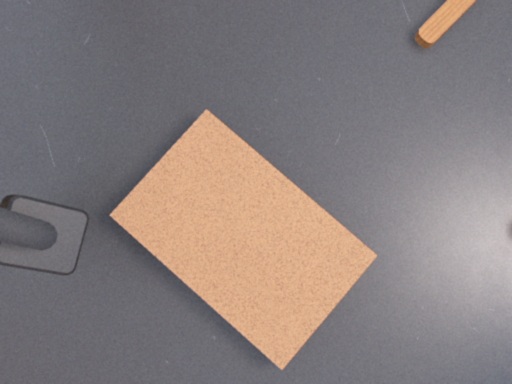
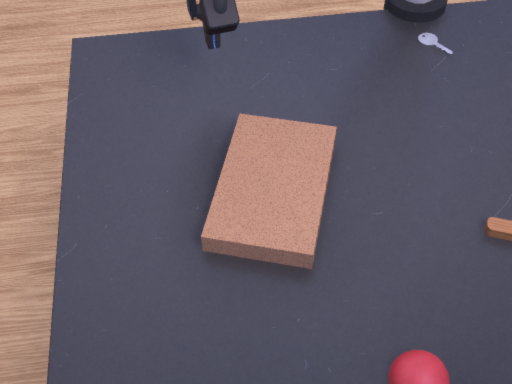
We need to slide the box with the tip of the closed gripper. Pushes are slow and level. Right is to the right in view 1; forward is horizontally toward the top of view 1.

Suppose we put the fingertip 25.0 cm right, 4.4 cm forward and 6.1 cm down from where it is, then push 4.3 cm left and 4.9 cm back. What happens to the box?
It slides along with almost no turn.
